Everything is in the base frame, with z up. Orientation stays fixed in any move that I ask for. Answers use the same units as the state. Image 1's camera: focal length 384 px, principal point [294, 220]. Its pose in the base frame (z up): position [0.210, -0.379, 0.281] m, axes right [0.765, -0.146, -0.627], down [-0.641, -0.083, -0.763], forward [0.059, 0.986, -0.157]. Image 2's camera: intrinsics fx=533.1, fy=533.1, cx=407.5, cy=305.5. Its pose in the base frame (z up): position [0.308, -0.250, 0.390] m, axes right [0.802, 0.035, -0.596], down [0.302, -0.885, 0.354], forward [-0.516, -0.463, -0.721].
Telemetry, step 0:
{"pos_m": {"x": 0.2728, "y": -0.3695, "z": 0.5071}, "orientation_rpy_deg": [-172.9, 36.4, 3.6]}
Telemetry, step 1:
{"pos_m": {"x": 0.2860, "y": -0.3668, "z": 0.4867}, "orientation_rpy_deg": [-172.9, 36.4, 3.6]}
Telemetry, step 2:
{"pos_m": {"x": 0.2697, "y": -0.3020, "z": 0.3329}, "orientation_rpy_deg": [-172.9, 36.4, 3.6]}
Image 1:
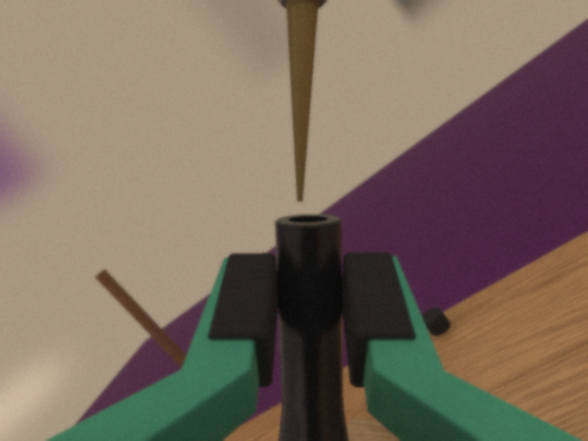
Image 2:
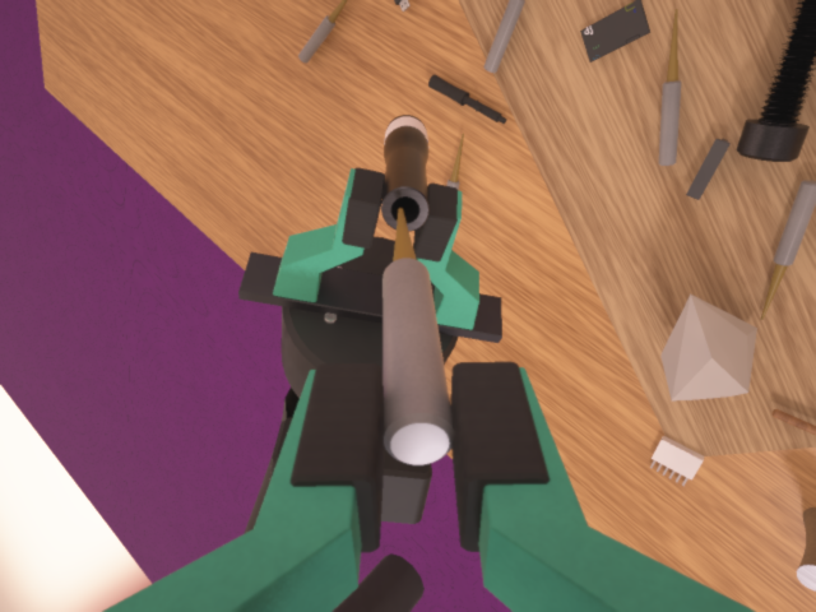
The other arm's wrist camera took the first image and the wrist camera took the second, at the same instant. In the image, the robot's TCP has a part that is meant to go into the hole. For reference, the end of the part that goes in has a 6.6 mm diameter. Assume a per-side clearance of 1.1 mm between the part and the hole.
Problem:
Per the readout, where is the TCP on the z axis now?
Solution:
0.3329 m

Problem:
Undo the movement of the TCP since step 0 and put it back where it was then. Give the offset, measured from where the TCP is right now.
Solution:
{"x": 0.0031, "y": -0.0675, "z": 0.1742}

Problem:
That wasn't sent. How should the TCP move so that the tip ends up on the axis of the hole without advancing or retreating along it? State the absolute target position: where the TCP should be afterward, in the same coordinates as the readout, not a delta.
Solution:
{"x": 0.2707, "y": -0.3035, "z": 0.3320}
